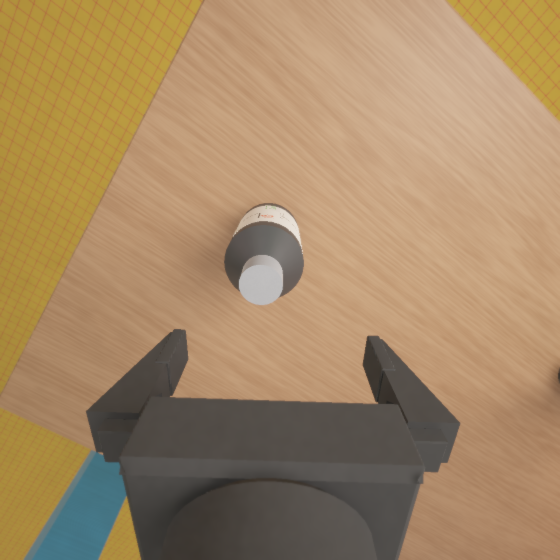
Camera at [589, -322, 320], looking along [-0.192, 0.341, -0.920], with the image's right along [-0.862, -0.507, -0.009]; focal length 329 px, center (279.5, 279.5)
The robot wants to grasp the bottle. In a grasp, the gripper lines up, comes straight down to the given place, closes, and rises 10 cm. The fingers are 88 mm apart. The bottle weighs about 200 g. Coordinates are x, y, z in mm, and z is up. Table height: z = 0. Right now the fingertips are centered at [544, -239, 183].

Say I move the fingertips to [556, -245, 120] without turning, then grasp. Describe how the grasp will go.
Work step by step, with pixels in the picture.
Open fingertips: [199, 276] and [332, 280]
Their height above the table: 120 mm
Way in: clear.
The fingers overlap it by 8 mm from their tips.
Width at the pads: 27 mm
Once gripped, the pads press on it head-on.
Weight: about 200 g
Center of mass: [266, 249], 2 mm horizontally from the middle of where it's gripped
The pads can hold that.
Answer: It's held firmly, and lifts cleanly.
